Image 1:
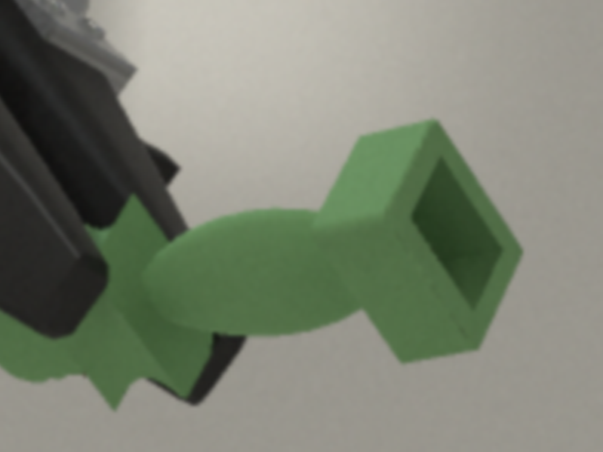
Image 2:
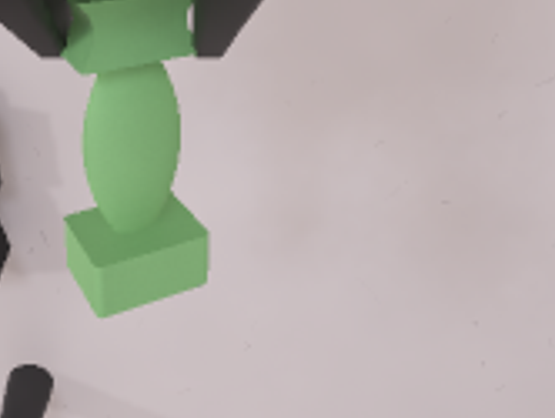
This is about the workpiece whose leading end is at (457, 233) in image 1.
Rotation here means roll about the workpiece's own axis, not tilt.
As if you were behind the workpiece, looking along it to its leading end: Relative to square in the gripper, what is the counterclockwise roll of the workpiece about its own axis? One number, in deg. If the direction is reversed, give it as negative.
27
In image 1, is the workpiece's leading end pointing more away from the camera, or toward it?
toward
